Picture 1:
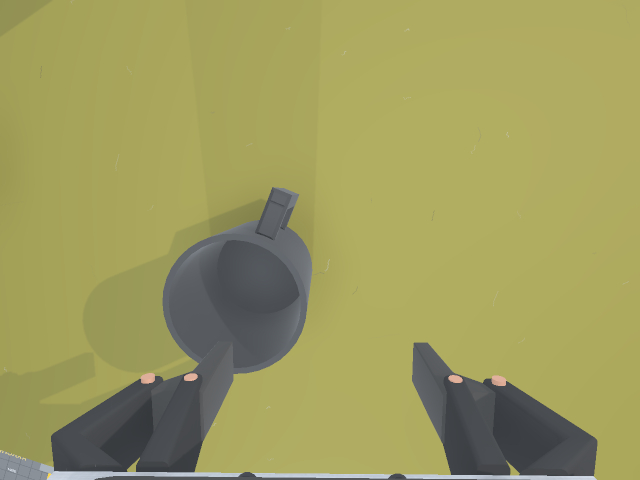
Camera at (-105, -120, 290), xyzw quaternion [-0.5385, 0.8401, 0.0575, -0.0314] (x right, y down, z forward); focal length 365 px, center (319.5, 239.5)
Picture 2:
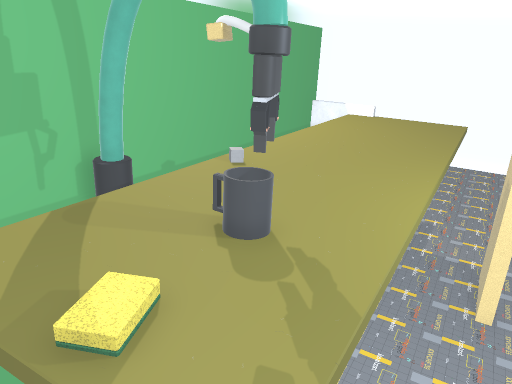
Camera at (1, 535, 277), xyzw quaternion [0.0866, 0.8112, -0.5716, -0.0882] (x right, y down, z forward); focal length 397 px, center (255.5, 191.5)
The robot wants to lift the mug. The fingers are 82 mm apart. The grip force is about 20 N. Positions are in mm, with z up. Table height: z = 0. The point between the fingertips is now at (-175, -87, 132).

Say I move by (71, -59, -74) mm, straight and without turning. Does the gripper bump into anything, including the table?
Yes
